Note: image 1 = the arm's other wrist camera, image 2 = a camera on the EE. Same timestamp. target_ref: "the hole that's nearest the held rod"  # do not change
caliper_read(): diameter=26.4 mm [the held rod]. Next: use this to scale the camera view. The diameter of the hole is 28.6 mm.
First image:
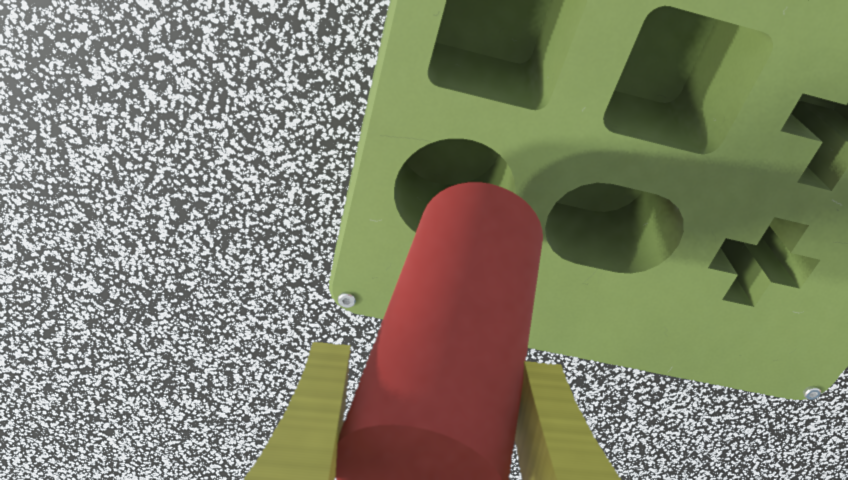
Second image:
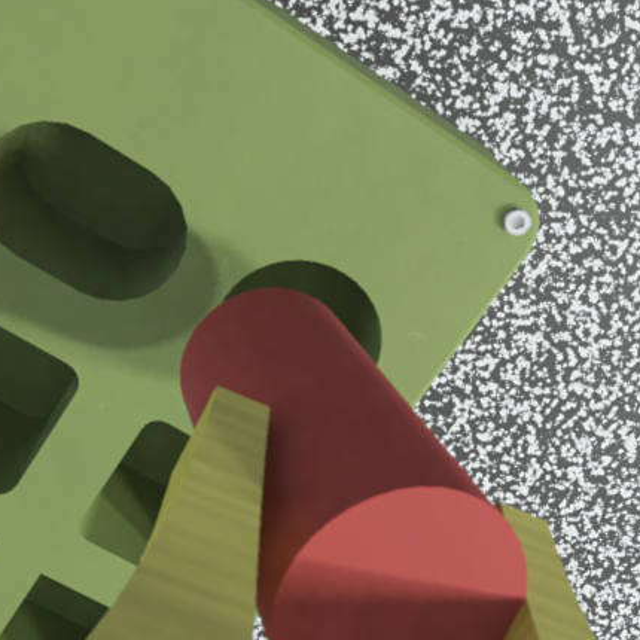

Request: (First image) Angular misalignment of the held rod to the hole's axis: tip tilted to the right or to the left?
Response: Right

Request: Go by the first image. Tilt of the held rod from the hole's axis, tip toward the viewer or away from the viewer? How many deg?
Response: Toward, 3 degrees

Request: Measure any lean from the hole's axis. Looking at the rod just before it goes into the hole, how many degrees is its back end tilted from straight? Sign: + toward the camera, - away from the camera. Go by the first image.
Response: -3°

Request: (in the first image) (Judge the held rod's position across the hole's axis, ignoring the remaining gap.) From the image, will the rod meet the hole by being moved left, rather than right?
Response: Yes

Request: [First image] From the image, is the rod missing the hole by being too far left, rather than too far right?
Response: No

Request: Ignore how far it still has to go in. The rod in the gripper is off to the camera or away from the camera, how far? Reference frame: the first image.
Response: Away from the camera, 1 mm.

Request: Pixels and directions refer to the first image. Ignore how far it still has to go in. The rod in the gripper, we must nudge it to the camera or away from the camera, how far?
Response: To the camera, 1 mm.

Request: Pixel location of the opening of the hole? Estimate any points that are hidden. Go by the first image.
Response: (454, 193)

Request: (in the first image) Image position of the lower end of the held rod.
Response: (481, 234)

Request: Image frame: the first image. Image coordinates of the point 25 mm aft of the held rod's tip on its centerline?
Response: (460, 313)

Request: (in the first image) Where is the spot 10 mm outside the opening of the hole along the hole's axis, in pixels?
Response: (456, 216)

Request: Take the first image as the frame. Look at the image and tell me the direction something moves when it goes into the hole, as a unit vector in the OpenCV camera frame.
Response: [0.00, -0.56, 0.83]

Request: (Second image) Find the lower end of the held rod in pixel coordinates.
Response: (267, 370)

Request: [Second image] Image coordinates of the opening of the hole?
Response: (297, 341)

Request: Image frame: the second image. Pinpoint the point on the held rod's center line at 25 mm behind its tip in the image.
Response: (309, 443)

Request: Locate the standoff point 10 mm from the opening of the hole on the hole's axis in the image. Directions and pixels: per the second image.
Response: (298, 364)

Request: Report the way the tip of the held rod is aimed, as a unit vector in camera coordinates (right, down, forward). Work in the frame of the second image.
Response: [-0.29, -0.31, 0.91]

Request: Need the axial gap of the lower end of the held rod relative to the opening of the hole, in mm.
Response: 17 mm

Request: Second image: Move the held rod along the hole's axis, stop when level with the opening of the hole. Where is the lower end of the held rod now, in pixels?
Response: (268, 330)

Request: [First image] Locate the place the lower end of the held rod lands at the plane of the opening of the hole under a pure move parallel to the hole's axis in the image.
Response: (476, 195)
